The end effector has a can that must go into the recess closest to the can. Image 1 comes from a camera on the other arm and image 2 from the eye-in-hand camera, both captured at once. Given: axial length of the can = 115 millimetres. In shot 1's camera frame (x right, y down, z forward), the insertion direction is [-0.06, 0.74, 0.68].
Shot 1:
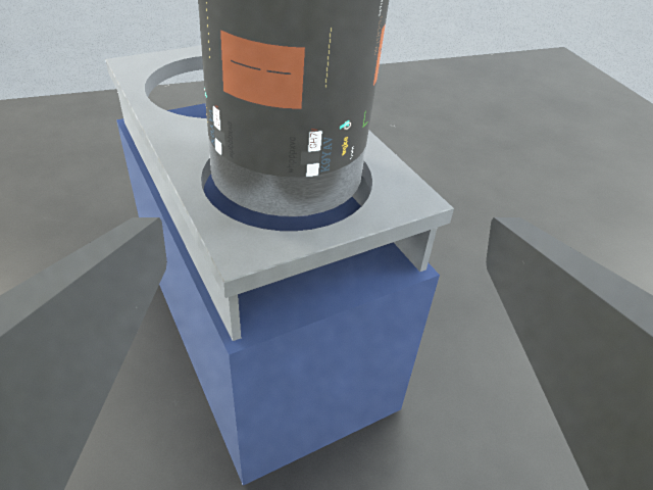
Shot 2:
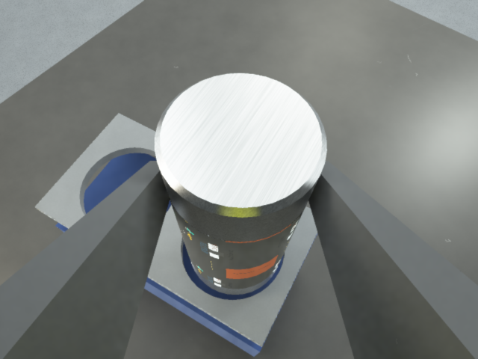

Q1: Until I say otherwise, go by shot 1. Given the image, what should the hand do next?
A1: It's lined up and straight, so guide it straight in.
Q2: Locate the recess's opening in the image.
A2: (287, 175)
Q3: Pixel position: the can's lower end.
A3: (286, 172)
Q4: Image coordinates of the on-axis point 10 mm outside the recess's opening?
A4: (288, 151)
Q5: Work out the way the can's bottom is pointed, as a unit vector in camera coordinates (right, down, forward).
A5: [-0.08, 0.73, 0.68]
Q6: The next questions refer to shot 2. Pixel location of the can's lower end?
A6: (235, 248)
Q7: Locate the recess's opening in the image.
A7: (232, 245)
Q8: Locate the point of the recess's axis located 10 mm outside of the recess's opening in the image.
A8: (232, 240)
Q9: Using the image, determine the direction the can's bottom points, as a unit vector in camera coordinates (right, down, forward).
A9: [-0.03, 0.47, 0.88]
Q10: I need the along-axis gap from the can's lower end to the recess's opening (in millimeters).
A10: 3.2 mm
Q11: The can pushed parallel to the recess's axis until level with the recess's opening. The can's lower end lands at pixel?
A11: (235, 250)
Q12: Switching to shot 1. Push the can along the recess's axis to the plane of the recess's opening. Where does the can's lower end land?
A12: (286, 180)
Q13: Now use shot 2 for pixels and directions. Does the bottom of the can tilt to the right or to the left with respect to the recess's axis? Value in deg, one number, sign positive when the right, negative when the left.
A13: -1
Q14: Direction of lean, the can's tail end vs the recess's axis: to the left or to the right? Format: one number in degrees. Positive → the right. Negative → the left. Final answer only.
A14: +1
